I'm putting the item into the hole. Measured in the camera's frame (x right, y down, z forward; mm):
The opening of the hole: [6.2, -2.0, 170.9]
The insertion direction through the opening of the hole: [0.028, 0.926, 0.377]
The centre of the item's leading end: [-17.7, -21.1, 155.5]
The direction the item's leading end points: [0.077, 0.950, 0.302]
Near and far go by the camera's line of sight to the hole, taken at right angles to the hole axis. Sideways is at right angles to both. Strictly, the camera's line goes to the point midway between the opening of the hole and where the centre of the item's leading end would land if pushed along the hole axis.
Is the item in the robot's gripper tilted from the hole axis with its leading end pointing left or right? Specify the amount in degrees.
right, 3°
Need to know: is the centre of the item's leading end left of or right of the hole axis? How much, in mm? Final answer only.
left, 23.5 mm
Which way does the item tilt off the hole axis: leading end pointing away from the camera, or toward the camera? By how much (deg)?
toward, 5°
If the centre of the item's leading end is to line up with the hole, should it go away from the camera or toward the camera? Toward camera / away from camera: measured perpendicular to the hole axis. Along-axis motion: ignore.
away
